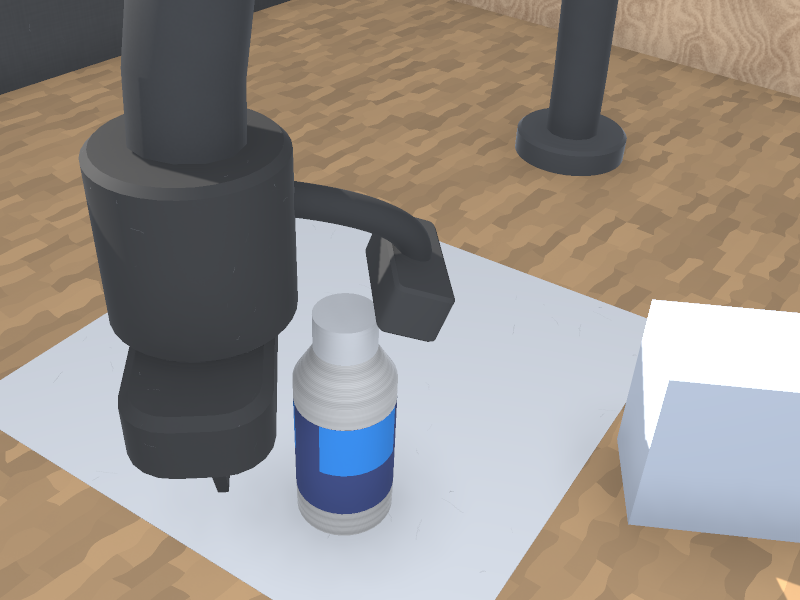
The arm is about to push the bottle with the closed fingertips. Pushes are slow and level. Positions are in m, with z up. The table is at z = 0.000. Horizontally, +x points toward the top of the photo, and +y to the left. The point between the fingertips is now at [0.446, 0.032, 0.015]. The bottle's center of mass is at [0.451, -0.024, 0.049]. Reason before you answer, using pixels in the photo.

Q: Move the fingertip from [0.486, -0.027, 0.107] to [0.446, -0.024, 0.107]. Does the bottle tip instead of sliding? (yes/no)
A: Center of mass: [345, 425]
Path: [354, 275] to [344, 329]
The push is 0.107 m up, and the edge of the base is 0.023 m past the center of mass.
Tipping takes table friction over about 0.2, and most tables have more.
Answer: yes
